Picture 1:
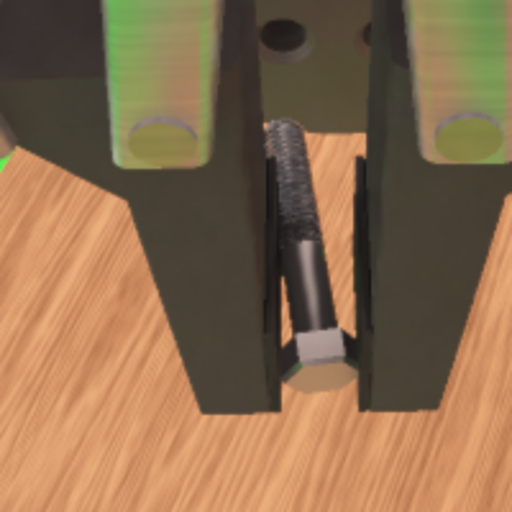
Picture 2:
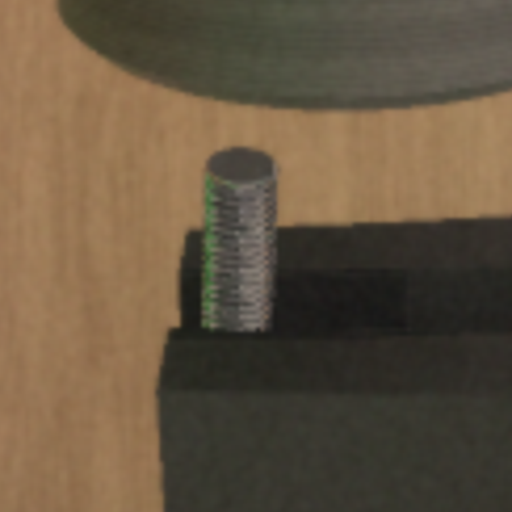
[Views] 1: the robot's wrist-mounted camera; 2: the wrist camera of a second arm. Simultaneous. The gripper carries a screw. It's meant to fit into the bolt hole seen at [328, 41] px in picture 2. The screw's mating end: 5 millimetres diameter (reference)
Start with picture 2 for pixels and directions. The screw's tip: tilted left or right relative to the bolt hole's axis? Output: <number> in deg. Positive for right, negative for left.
3.1

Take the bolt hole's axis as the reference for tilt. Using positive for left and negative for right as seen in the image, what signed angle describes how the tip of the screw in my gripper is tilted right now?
-3.1°

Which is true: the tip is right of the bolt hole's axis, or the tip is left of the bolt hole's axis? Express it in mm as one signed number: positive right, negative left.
-5.9

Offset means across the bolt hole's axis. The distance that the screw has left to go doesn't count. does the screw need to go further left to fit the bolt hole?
no

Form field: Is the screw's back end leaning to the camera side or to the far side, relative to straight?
The back end leans 7.7° to the far side.

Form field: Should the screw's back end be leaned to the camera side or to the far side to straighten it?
The back end should be leaned 7.7° to the camera side.
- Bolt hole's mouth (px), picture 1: [283, 41]
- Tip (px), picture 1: [283, 131]
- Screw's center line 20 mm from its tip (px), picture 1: [307, 281]
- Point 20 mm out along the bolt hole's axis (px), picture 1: [281, 177]
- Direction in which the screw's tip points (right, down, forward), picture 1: [-0.14, -0.86, 0.48]
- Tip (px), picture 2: [241, 164]
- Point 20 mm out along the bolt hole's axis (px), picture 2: [333, 309]
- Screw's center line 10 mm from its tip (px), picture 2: [238, 284]
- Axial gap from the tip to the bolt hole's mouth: 8.7 mm
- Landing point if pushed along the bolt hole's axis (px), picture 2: [237, 43]
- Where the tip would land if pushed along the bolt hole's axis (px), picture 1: [283, 76]

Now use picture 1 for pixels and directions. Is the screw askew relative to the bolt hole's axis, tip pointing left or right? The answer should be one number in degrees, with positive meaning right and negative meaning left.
-7.7
